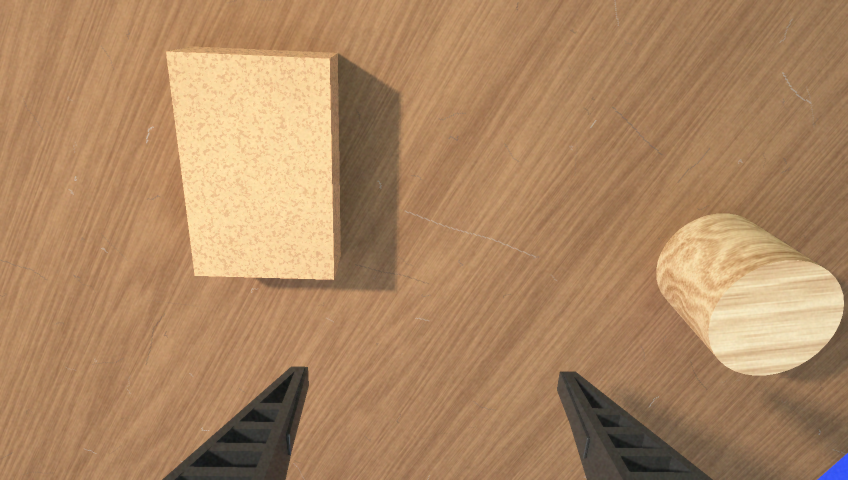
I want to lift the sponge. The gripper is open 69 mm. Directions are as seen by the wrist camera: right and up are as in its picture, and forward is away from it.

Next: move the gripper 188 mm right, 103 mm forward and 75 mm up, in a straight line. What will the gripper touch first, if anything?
Nothing

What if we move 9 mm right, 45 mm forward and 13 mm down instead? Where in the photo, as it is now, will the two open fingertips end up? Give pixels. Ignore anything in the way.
(360, 382) and (553, 385)

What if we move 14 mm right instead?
(361, 376) and (610, 380)

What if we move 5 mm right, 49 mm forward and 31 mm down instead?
(349, 429) and (538, 432)

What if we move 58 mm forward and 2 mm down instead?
(340, 344) and (521, 348)

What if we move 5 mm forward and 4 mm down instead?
(312, 386) and (553, 390)

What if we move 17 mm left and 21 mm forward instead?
(268, 359) and (488, 364)

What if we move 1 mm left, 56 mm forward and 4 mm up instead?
(336, 329) and (519, 333)
